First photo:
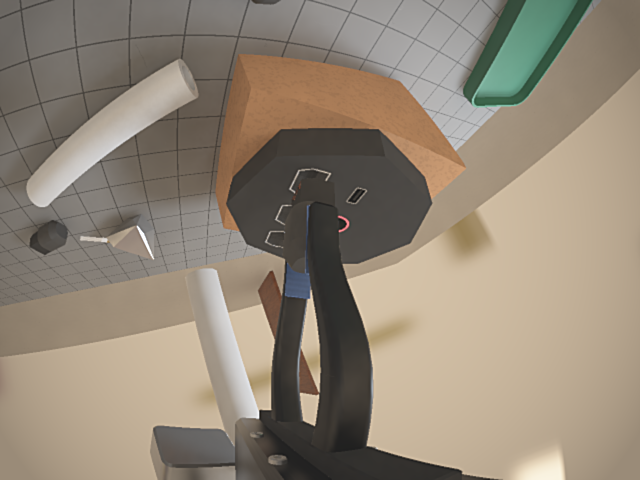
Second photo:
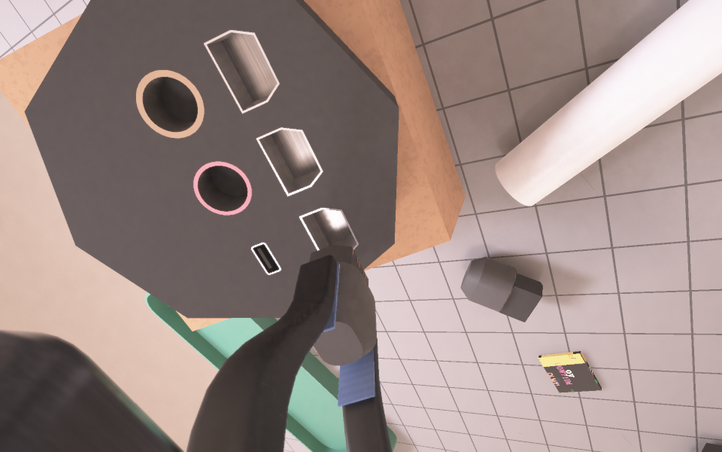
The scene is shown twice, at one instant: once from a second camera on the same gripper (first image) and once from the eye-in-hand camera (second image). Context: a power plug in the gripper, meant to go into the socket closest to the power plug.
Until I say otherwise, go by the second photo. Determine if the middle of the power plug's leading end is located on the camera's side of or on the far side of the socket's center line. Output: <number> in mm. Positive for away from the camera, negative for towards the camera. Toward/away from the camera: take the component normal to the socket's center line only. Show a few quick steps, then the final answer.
The second photo: tip at (342, 269), socket at (331, 234)
The first photo: tip at (310, 192), socket at (308, 183)
Let g be the gap along the axis, d the offset away from the second photo's camera, and s the offset to the right in the second photo
s ≈ 5.1 mm
In the second photo it looks 11.6 mm out along the axis: 0.49 g + 0.87 d - 0.03 s = 11.6
In the first photo it looks 4.1 mm out along the axis: 0.76 g - 0.44 d - 0.49 s = 4.1
Solving: g = 12.4 mm, d = 6.5 mm
Final answer: 6.5
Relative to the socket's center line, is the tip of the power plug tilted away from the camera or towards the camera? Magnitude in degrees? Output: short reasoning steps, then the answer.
Tip at (342, 269)
30 mm back along its center line: (337, 328)
If it were straight, that would be at (337, 327)
The difference has a component of 0.6 px away from the camera
At about 2.68 px/mm, that's 0.6 / 2.68 = 0.2 mm
Its rear end leans asin(0.2 / 30) = 0° that way
Final answer: 0 degrees
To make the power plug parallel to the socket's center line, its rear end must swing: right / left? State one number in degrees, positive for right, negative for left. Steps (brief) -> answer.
Tip at (342, 269)
30 mm back along its center line: (337, 328)
If it were straight, that would be at (337, 327)
The difference has a component of 0.5 px right
At about 3.48 px/mm, that's 0.5 / 3.48 = 0.1 mm
Its rear end leans asin(0.1 / 30) = 0° that way
Final answer: 0
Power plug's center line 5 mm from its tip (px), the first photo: (310, 201)
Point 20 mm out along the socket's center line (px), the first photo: (307, 216)
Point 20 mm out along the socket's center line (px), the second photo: (327, 264)
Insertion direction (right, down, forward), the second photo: [0.00, -0.47, 0.88]
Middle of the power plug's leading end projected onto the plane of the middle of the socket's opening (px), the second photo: (343, 250)
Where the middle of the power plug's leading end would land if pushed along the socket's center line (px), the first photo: (311, 172)
